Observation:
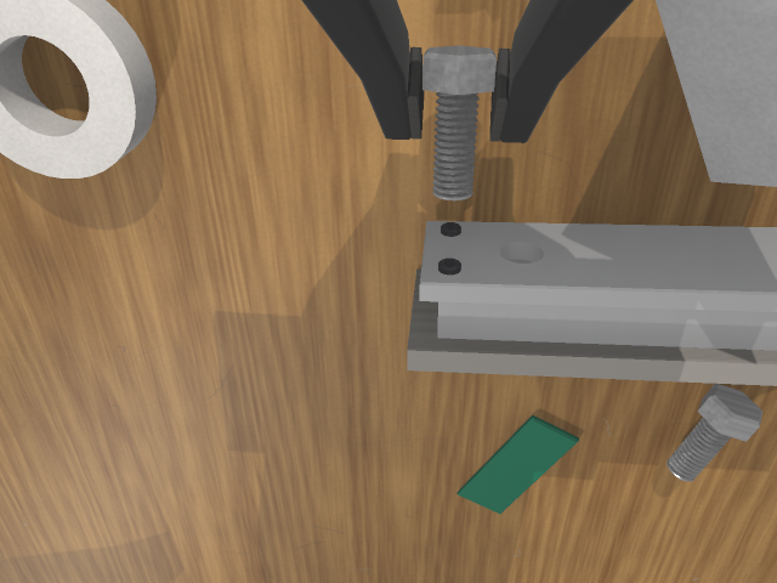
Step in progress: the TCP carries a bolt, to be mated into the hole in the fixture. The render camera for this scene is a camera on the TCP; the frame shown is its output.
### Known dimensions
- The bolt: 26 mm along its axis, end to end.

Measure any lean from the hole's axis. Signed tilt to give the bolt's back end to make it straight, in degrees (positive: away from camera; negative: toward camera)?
-4°
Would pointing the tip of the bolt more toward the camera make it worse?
Yes
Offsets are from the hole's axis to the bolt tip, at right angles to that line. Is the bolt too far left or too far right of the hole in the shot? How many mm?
Left, 14.2 mm
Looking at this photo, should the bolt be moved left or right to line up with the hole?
It should be moved right.
